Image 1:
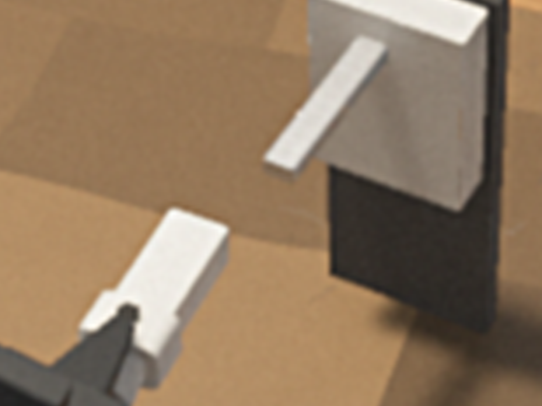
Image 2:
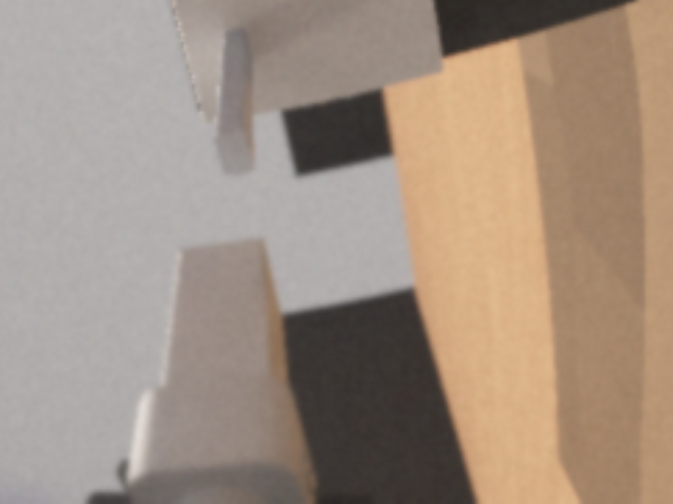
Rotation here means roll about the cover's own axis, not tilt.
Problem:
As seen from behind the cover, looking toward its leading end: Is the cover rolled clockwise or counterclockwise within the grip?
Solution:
counterclockwise
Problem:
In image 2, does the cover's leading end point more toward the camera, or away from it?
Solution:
away
